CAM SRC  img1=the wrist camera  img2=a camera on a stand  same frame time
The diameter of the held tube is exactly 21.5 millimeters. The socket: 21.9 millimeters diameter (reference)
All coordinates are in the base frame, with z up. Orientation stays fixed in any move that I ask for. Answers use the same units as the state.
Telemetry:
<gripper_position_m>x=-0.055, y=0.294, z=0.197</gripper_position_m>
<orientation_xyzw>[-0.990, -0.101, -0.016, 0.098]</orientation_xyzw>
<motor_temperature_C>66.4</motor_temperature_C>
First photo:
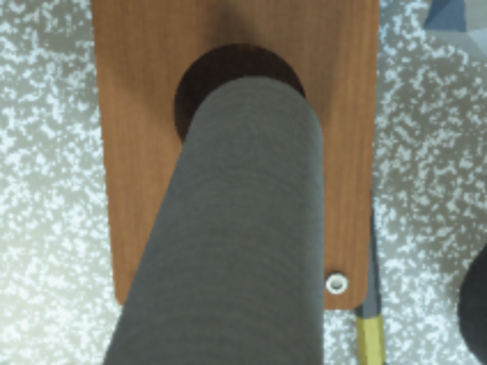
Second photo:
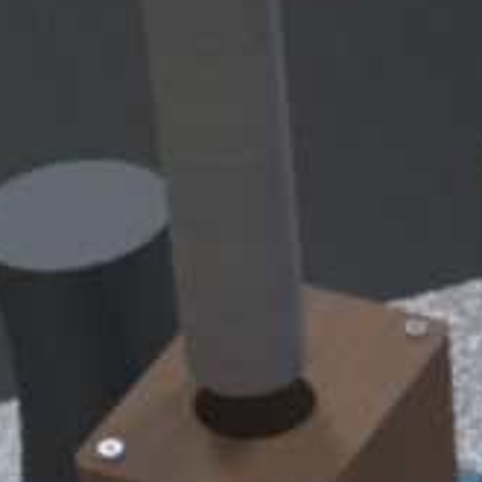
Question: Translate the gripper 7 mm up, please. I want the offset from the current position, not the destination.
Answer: x=0.000, y=0.000, z=0.007
